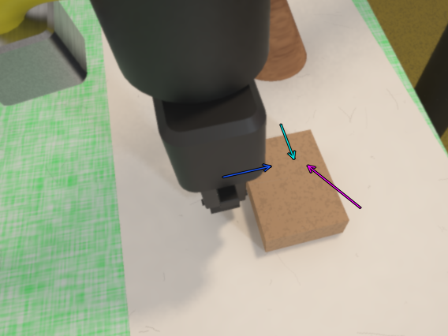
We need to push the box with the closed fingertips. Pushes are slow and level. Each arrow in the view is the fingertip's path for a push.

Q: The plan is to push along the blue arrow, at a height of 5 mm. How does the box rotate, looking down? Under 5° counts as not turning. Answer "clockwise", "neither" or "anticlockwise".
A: clockwise
